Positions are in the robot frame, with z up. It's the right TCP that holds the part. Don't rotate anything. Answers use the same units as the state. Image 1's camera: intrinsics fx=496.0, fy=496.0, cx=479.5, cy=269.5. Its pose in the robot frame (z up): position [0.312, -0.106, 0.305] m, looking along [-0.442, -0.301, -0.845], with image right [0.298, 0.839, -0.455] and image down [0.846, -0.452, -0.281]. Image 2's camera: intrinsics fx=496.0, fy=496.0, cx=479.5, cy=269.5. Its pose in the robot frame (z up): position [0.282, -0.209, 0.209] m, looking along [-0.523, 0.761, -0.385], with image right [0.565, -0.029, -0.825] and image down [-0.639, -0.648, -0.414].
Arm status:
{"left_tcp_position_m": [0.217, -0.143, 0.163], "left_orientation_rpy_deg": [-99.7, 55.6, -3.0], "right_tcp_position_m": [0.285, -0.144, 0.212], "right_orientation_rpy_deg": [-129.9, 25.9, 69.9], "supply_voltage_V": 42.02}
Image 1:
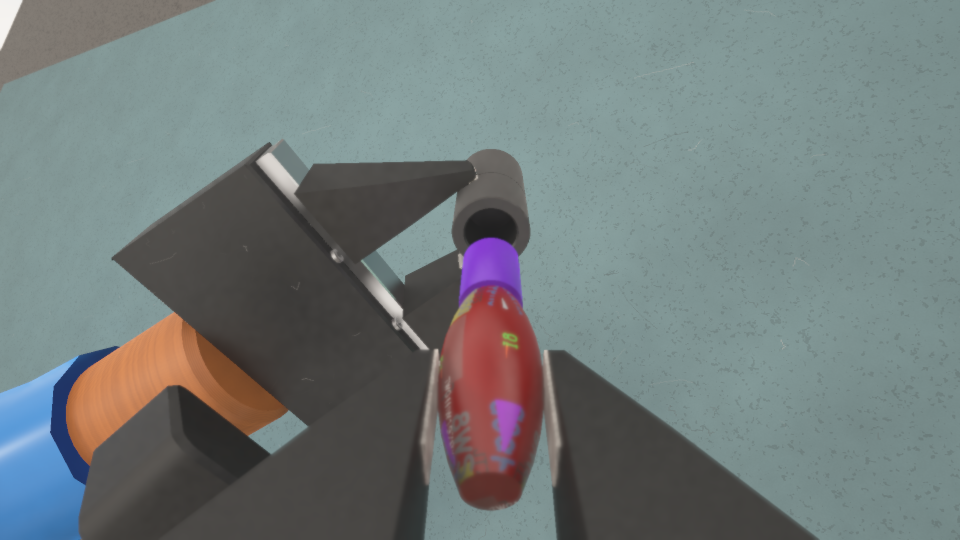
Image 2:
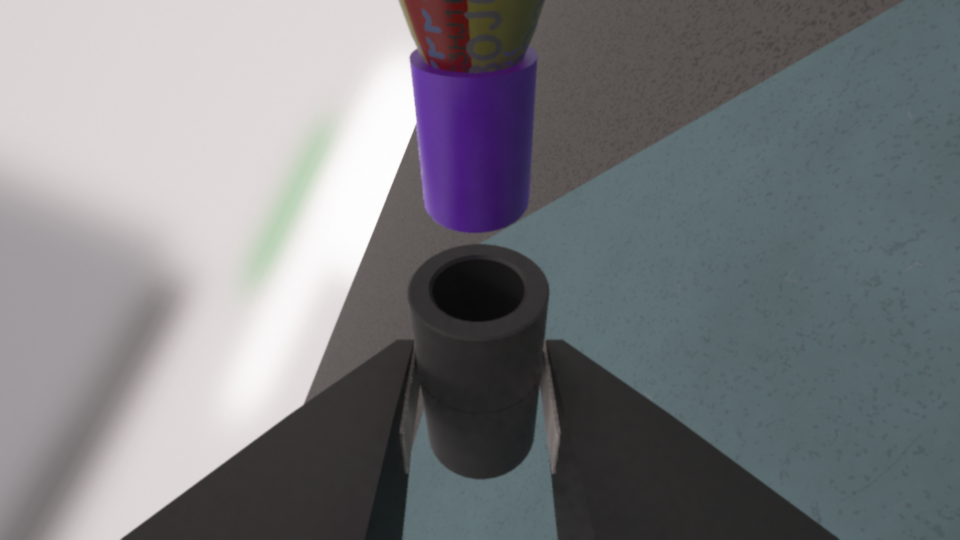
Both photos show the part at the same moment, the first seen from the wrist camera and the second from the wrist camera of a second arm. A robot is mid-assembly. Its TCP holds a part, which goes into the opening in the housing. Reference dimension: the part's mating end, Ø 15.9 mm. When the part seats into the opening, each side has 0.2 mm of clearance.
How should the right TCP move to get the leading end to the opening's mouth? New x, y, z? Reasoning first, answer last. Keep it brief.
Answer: Now at [0.285, -0.144, 0.212]
Move by [-0.014, 0.000, -0.010]
x: 0.285 - 0.014 = 0.271
y: -0.144 + 0.000 = -0.144
z: 0.212 - 0.010 = 0.202
=> [0.271, -0.144, 0.202]

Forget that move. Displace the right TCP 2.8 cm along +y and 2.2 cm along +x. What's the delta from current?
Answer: [0.022, 0.028, 0.000]
